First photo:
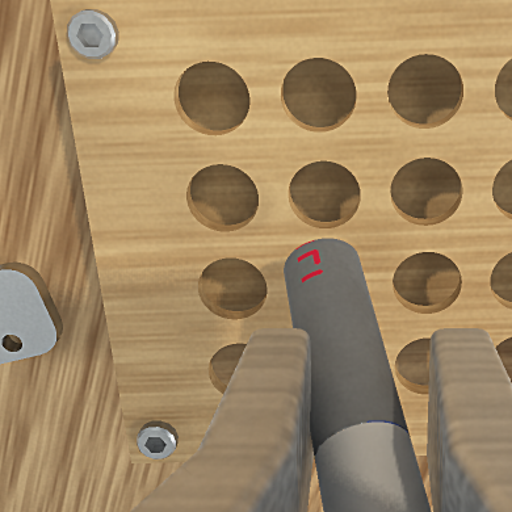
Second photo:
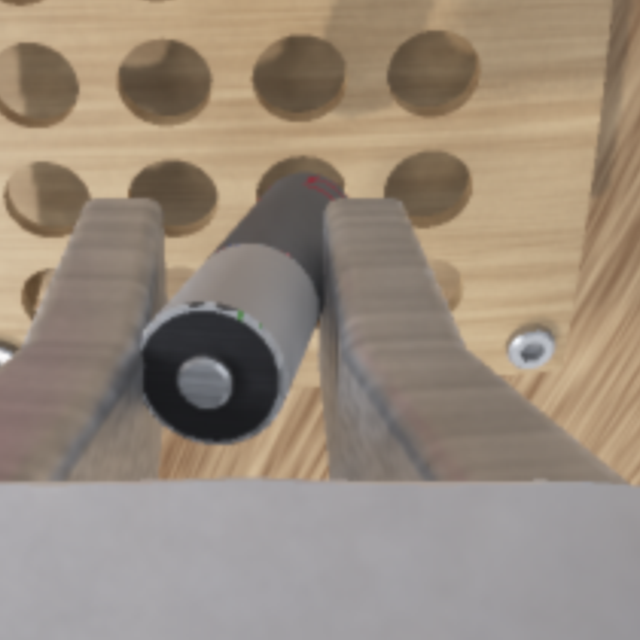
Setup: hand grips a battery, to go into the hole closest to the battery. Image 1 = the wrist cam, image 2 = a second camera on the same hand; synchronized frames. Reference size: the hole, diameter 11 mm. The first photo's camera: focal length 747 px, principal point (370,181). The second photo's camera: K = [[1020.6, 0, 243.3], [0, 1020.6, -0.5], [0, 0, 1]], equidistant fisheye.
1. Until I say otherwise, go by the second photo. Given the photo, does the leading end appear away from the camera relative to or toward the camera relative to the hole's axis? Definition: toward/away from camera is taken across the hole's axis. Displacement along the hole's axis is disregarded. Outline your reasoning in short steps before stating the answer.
The second photo: leading end at (306,219), hole at (301,195)
The first photo: leading end at (321,265), hole at (324,195)
Let g be the gap along the axis, d the offset away from the second photo's camera, and s the offset to the right in the second photo
s ≈ 0.3 mm
In the second photo it looks 2.6 mm out along the axis: 0.52 g + 0.86 d = 2.6
In the first photo it looks 9.5 mm out along the axis: 0.36 g - 0.9 d + 0.26 s = 9.5
Solving: g = 13.4 mm, d = -5.1 mm
Answer: Toward

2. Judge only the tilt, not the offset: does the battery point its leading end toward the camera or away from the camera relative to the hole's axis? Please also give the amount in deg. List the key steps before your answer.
Leading end at (306,219)
30 mm back along its center line: (250,310)
If it were straight, that would be at (325,411)
The difference has a component of 91.1 px toward the camera
At about 9.35 px/mm, that's 91.1 / 9.35 = 9.7 mm
Its back end leans asin(9.7 / 30) = 19° that way, so its leading end points away from the camera
Answer: Away, 19°
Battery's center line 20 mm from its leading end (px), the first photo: (348,383)
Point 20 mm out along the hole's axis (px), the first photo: (315,252)
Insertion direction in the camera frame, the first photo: [0.00, -0.34, 0.94]
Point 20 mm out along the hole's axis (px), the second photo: (311,294)
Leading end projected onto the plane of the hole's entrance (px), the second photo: (300,159)
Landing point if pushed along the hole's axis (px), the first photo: (326,226)

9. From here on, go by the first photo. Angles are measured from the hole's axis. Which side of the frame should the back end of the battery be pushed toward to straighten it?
Left
